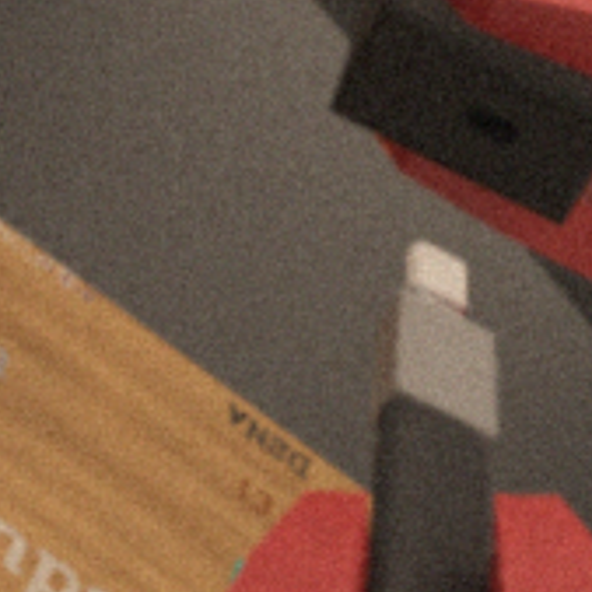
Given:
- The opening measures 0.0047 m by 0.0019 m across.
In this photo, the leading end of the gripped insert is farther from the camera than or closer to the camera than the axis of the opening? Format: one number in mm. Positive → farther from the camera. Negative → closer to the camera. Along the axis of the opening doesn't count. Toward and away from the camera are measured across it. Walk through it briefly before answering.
Tip at (437, 260), opening at (489, 126)
Gap along the axis ≈ 23.3 mm
Pushed straight in, it lands at (453, 152)
Its miss has a component of 29.1 px farther from the camera
Scale that way ≈ 11.84 px/mm
Offset = 29.1 / 11.84 = 2.5 mm
Answer: 2.5
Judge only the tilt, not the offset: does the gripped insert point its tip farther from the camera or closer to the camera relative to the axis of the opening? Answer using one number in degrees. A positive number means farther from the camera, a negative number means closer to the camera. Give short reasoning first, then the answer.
Tip at (437, 260)
30 mm back along its center line: (432, 465)
If it were straight, that would be at (408, 453)
The difference has a component of 9.5 px farther from the camera
At about 14.8 px/mm, that's 9.5 / 14.8 = 0.6 mm
Its back end leans asin(0.6 / 30) = 1° that way, so its tip points closer to the camera
Answer: -1
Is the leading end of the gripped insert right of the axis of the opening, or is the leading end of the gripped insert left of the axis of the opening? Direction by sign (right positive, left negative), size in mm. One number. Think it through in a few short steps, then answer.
Tip at (437, 260), opening at (489, 126)
Gap along the axis ≈ 23.3 mm
Pushed straight in, it lands at (453, 152)
Its miss has a component of 32.4 px left
Scale that way ≈ 12.26 px/mm
Offset = 32.4 / 12.26 = 2.6 mm
Answer: -2.6
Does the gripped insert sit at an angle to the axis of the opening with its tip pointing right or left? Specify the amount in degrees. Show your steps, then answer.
Tip at (437, 260)
30 mm back along its center line: (432, 465)
If it were straight, that would be at (408, 453)
The difference has a component of 24.8 px right
At about 16.84 px/mm, that's 24.8 / 16.84 = 1.5 mm
Its back end leans asin(1.5 / 30) = 3° that way, so its tip points left
Answer: left, 3 deg
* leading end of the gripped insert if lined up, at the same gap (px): (478, 232)
